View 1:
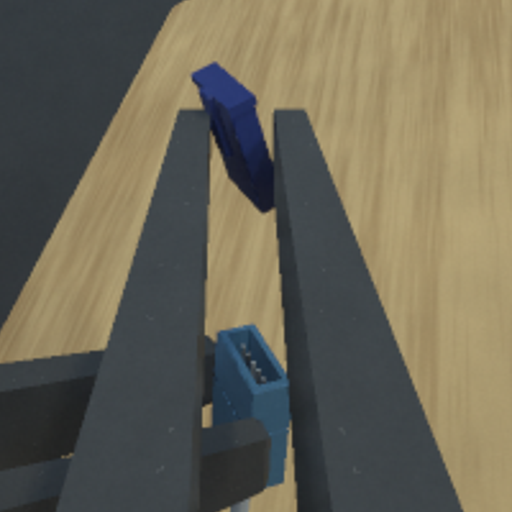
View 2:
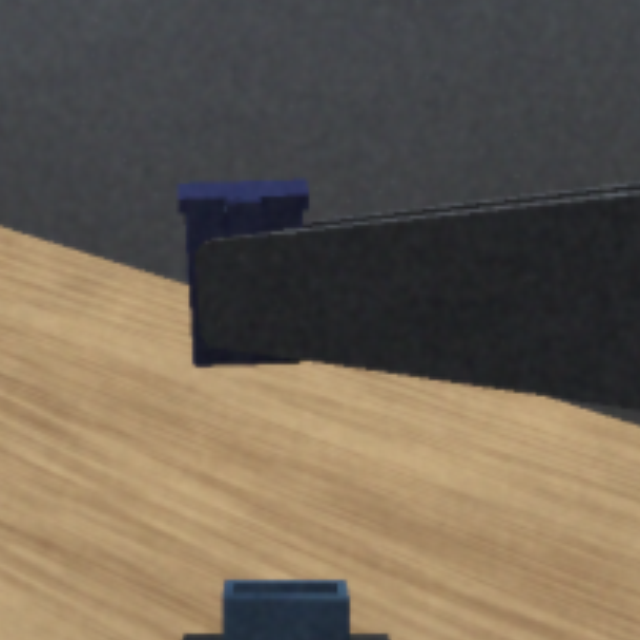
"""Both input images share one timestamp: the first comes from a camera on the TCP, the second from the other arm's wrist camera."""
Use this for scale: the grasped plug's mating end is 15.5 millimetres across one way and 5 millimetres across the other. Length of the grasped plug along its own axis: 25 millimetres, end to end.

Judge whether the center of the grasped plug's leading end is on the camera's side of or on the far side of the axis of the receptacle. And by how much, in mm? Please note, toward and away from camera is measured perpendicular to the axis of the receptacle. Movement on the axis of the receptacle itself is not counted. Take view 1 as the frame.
Far side, 5 mm

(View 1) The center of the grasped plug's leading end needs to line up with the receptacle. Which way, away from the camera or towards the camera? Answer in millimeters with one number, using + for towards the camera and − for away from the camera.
5

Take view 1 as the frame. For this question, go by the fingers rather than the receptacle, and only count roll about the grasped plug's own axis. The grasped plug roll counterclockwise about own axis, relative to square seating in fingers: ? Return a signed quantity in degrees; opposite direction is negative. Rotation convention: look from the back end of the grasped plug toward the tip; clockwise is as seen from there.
25.9

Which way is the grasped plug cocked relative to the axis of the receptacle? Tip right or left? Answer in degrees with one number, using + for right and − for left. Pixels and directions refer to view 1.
18.1

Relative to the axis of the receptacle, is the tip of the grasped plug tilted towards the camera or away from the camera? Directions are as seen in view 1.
Away

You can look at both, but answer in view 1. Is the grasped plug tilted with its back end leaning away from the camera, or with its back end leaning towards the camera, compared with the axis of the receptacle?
Towards

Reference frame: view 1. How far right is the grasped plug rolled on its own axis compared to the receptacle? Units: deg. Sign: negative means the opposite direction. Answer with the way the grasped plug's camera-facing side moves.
2.8

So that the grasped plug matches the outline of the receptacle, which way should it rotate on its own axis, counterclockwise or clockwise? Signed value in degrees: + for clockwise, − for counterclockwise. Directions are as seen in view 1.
2.8

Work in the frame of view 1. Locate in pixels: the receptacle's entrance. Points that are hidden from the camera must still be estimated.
[253, 355]

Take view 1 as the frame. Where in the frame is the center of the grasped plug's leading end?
[255, 190]

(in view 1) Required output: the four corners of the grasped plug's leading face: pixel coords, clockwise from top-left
[227, 177], [249, 166], [285, 203], [262, 216]

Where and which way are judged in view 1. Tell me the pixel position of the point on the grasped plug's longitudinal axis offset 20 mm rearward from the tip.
[228, 105]

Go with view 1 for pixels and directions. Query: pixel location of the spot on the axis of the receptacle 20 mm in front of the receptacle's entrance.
[260, 272]

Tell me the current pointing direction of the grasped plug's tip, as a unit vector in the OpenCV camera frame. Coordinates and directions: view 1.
[0.27, 0.85, 0.45]

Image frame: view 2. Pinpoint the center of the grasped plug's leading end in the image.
[247, 357]

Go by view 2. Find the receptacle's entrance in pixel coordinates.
[285, 588]

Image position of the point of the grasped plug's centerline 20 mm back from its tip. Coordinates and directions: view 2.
[243, 224]

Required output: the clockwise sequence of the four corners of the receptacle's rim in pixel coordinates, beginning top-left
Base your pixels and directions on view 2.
[234, 582], [336, 582], [338, 594], [233, 594]

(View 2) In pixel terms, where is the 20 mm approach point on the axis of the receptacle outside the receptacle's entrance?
[286, 459]

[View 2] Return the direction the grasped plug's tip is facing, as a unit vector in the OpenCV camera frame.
[0.01, 0.80, 0.60]

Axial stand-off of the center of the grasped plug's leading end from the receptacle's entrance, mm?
35 mm

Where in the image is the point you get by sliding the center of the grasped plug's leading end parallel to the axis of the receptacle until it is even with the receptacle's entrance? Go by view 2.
[248, 587]

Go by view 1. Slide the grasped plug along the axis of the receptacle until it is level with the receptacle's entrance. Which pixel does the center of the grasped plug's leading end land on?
[244, 337]
